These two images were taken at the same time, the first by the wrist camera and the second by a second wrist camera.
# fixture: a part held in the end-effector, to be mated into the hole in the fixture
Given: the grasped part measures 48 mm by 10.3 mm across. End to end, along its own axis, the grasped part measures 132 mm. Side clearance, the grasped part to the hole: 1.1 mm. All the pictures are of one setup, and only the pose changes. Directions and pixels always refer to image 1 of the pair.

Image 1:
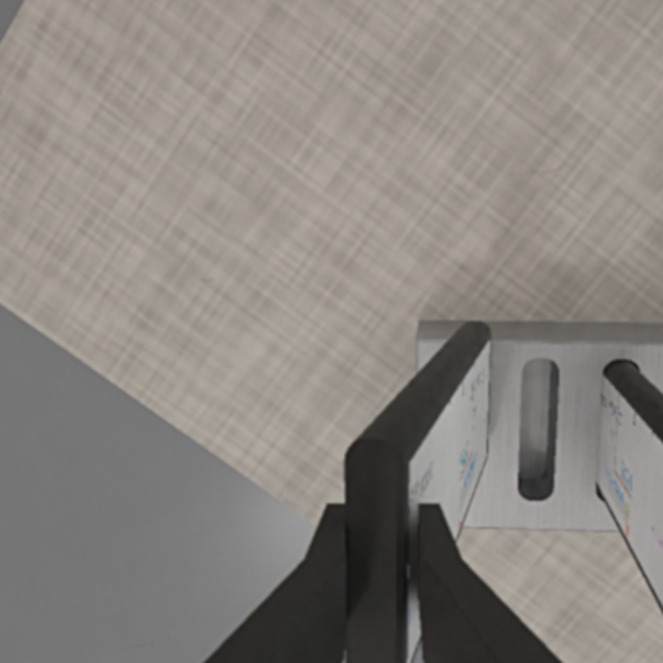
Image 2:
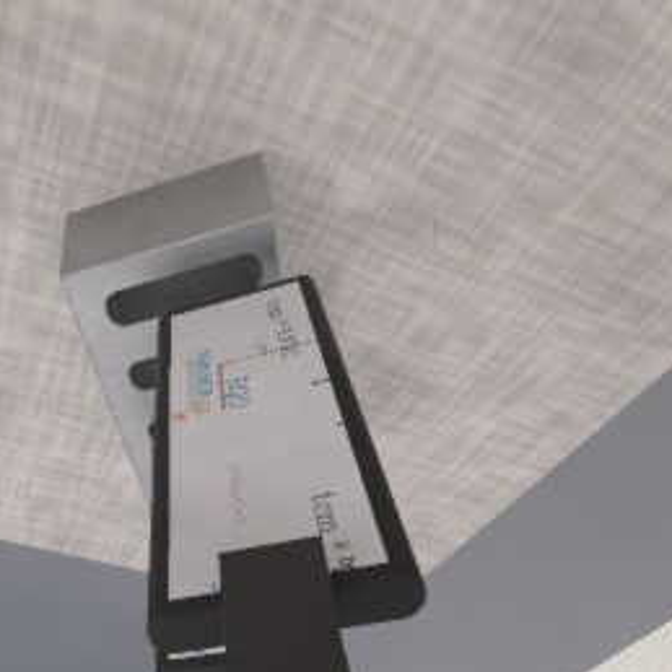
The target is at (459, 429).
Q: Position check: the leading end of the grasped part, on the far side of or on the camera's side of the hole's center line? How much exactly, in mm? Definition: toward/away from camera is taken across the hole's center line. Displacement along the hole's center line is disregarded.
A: Camera's side, 14.5 mm
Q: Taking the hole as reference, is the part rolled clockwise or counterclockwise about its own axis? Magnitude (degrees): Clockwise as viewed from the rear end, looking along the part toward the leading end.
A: 0°
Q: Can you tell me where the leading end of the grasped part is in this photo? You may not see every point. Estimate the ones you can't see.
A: (473, 394)

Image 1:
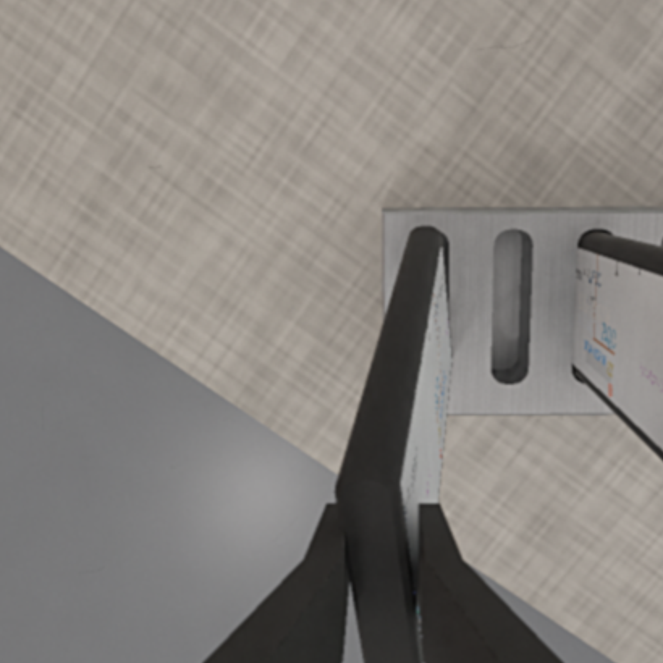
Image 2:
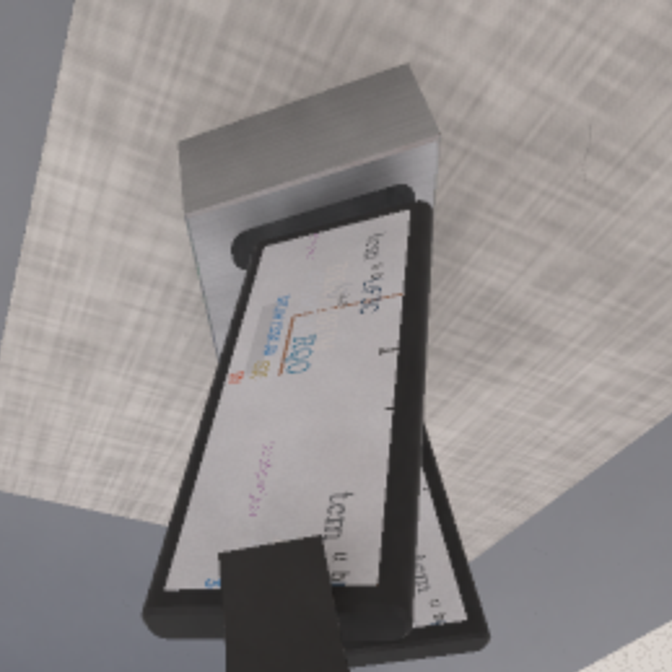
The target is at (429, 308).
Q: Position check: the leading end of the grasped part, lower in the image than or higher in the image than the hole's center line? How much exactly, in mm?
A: Higher, 4.1 mm
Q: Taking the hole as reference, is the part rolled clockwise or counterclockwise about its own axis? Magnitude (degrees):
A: Counterclockwise, 6°
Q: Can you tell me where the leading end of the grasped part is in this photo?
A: (431, 298)

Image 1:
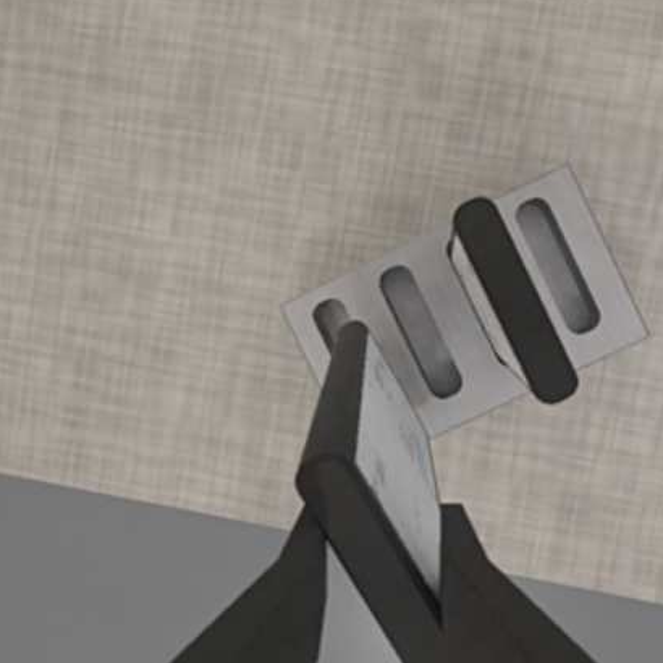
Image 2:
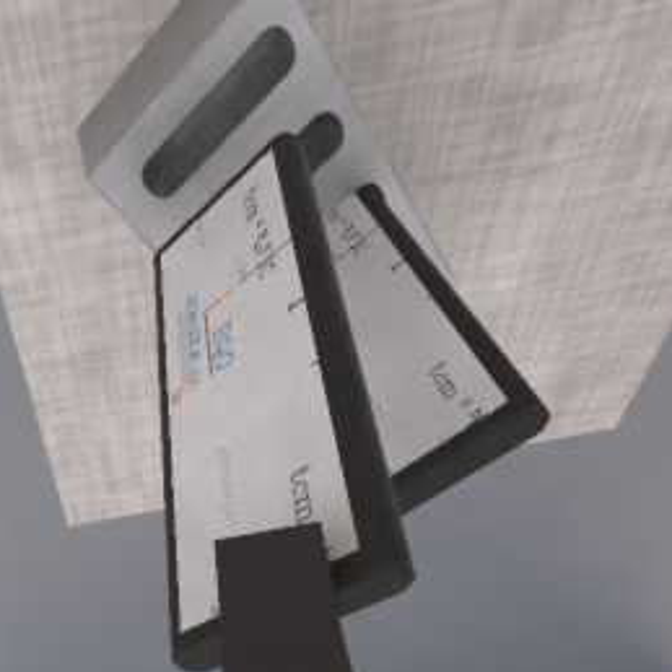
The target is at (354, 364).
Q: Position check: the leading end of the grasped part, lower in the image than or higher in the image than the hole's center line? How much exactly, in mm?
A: Lower, 4.9 mm
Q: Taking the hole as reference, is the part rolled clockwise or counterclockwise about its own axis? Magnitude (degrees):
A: Counterclockwise, 3°
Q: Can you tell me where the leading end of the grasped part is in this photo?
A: (383, 386)

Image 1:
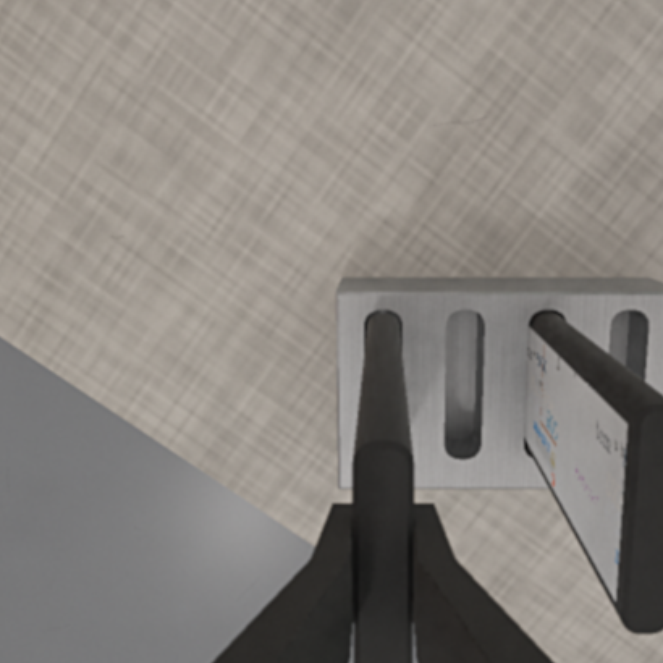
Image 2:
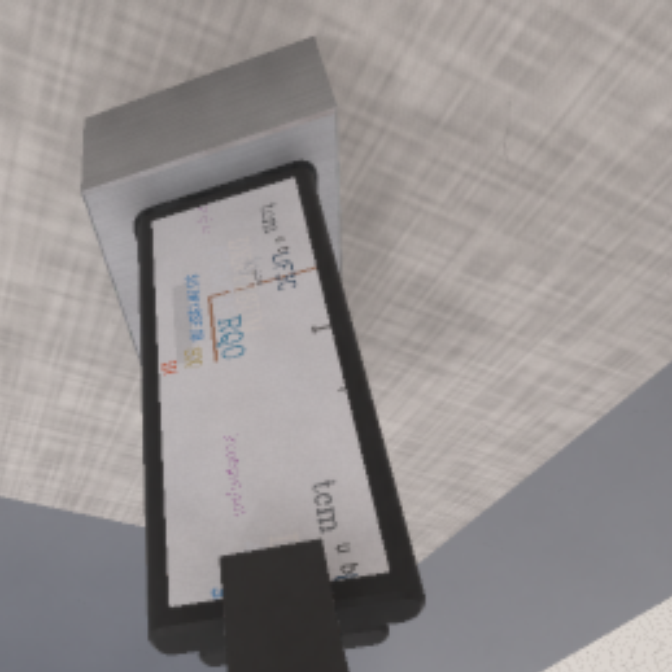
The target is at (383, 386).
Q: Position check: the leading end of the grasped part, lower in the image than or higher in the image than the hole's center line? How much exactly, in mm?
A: 0.0 mm
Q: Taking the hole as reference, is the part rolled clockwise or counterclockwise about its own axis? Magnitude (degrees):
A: 0°
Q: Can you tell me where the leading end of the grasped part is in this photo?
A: (383, 386)
